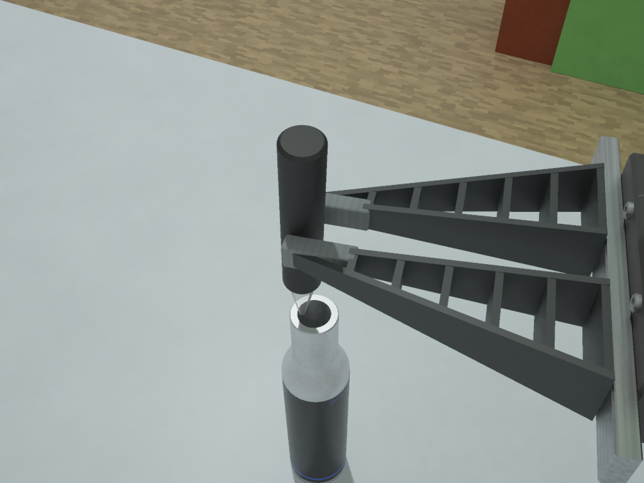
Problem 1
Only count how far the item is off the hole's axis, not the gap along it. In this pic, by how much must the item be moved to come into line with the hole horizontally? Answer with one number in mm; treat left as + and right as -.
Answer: -4.4 mm
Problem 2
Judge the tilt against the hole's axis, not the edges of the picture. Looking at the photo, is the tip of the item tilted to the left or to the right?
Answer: To the left.
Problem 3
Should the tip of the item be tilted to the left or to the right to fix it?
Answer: The tip should be tilted to the right.
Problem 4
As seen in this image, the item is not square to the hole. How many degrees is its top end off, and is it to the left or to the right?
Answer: 2 degrees, to the right
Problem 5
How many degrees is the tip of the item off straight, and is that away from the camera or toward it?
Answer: 6°, away from the camera
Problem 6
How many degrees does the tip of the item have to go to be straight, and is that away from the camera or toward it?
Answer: 6°, toward the camera
